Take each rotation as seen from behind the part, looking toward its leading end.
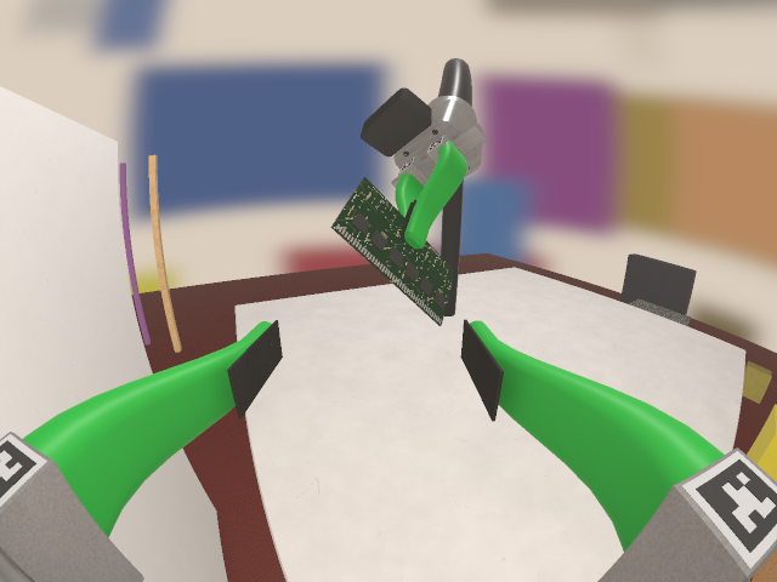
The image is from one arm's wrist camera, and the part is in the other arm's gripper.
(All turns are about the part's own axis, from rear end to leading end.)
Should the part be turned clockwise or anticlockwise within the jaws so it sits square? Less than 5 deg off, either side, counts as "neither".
neither
